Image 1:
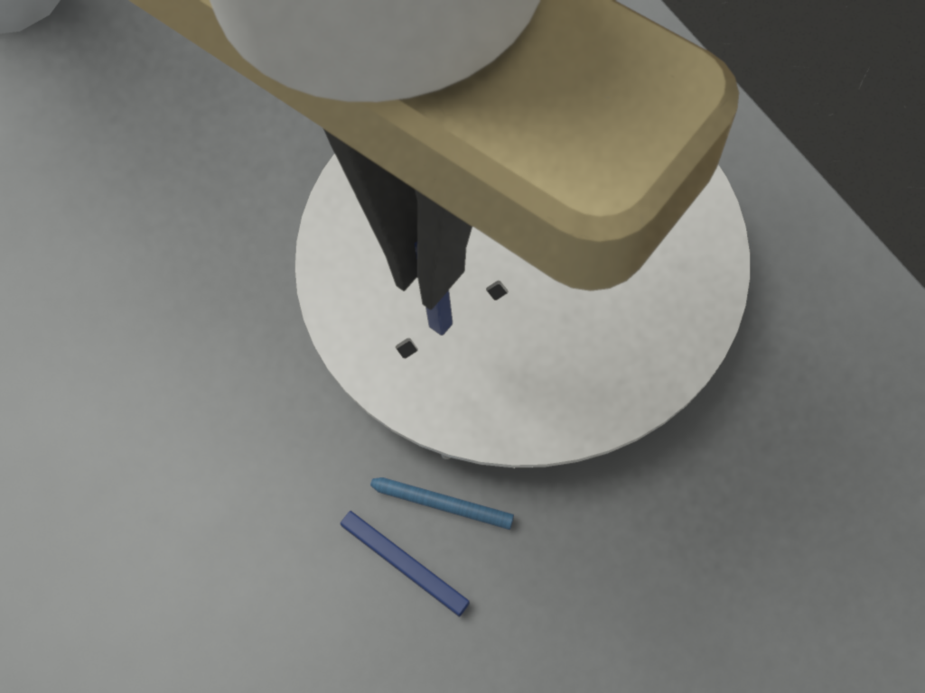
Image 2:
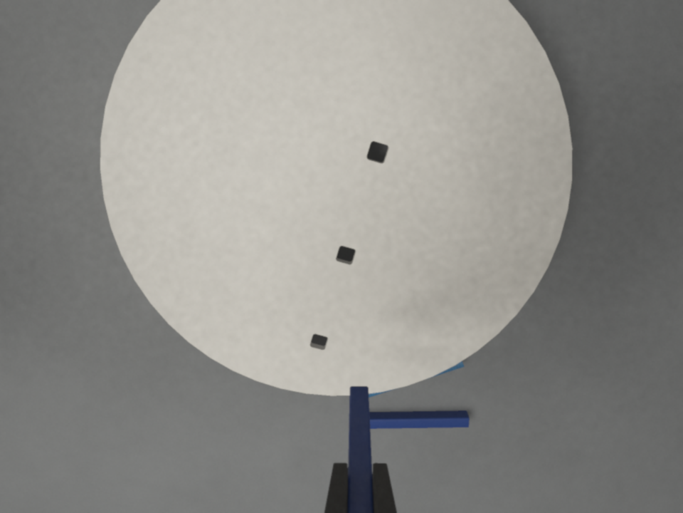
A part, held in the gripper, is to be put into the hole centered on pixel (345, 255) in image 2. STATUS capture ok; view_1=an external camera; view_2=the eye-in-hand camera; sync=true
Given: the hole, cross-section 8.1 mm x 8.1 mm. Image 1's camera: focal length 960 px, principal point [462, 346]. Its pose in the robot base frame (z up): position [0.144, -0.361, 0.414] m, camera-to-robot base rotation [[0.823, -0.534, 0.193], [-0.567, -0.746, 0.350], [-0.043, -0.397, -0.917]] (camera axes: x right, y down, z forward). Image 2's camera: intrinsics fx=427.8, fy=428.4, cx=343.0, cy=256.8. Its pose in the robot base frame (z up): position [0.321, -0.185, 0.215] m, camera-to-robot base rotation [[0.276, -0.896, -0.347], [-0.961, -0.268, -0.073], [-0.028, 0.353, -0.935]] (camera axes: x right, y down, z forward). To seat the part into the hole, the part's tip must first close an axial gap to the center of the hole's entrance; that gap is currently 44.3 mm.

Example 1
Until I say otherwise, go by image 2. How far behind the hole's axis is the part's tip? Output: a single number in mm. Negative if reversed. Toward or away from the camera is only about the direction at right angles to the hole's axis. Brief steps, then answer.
Image 2: tip at [359, 393], hole at [345, 255]
Image 1: tip at [440, 324], hole at [497, 290]
Let g be the gap along the axis, d the offset away from image 2's camera, and s the offset to the right in image 2
s ≈ 6.8 mm
In image 2 it looks 55.0 mm out along the axis: 0.35 g + 0.94 d - 0.05 s = 55.0
In image 1 it looks -13.0 mm out along the axis: 0.45 g - 0.68 d - 0.58 s = -13.0
Solving: g = 44.1 mm, d = 42.5 mm
So: 42.5

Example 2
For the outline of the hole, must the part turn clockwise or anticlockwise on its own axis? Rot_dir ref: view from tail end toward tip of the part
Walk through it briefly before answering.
Across its tip, its midline runs from [349, 393] to [368, 393]
Matched to the hole, that would run from [350, 391] to [368, 395]
So it's rolled about 17° anticlockwise
So: Clockwise
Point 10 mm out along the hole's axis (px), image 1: [496, 280]
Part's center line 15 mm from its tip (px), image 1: [438, 308]
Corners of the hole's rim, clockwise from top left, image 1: [484, 288], [499, 279], [509, 292], [494, 301]
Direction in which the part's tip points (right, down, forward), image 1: [0.04, 0.40, 0.92]
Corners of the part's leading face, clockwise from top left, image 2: [349, 385], [368, 385], [368, 401], [349, 401]
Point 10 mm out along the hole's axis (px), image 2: [345, 263]
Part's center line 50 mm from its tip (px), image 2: [360, 504]
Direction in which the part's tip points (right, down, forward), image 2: [0.03, -0.35, 0.94]
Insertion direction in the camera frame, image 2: [0.03, -0.35, 0.94]
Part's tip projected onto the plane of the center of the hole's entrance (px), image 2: [358, 335]
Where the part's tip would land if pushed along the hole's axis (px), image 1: [447, 367]
